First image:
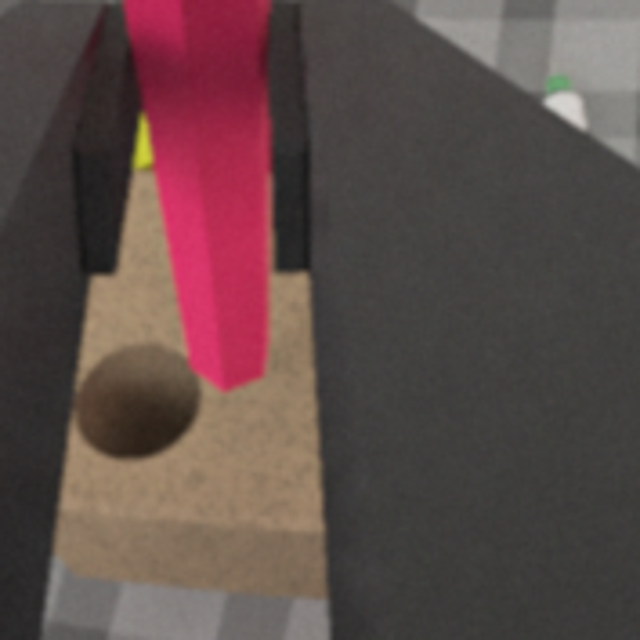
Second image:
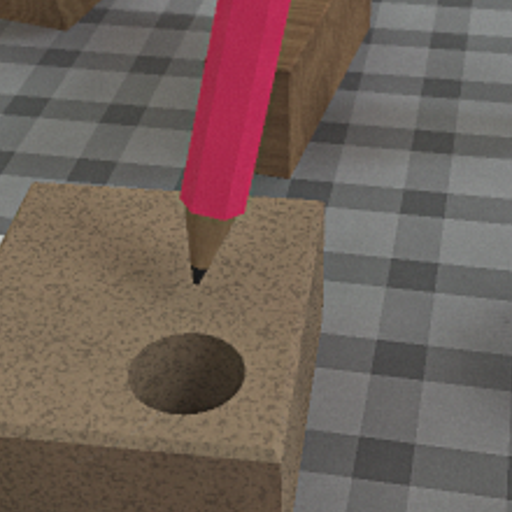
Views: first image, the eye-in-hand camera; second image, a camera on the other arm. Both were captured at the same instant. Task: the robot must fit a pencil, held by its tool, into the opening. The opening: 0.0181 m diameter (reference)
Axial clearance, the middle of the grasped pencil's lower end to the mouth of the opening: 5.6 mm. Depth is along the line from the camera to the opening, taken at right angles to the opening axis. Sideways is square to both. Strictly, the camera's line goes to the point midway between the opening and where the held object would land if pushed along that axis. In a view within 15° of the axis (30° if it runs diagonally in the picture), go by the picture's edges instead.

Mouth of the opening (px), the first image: (137, 401)
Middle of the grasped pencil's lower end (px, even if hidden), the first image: (232, 381)
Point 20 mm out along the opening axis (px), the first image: (91, 329)
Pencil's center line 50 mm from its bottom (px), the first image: (220, 248)
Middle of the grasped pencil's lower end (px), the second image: (196, 283)
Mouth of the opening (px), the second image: (186, 372)
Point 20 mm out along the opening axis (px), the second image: (178, 271)
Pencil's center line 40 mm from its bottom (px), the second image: (244, 43)
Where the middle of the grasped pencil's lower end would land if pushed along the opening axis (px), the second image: (198, 309)
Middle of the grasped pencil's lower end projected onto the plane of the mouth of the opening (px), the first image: (242, 401)

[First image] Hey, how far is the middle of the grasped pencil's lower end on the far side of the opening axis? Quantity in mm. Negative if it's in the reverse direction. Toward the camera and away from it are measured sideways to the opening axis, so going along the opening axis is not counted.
-8.2

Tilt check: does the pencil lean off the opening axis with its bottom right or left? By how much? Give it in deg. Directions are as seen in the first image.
Left, 5 degrees

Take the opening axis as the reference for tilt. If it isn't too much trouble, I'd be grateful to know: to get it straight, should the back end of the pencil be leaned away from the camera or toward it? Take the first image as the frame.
Away

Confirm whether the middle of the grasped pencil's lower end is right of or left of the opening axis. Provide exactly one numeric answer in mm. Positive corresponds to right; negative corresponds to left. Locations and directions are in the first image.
+12.3

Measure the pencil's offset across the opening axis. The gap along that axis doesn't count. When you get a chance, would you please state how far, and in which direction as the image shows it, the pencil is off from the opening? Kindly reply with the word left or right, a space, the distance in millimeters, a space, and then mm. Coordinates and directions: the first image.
right 12.3 mm

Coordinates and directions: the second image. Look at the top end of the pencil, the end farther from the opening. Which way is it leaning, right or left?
Right

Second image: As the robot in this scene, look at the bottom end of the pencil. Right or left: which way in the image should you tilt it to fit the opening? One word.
right
